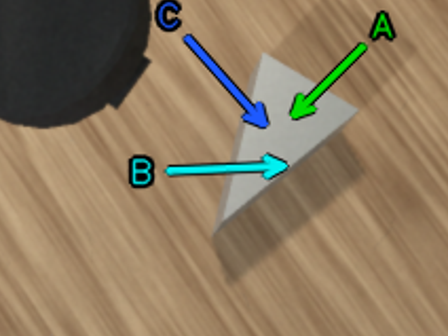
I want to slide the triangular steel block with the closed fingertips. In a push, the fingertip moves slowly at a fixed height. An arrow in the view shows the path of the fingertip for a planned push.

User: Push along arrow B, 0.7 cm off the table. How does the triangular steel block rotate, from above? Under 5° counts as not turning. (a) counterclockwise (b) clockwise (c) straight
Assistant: a
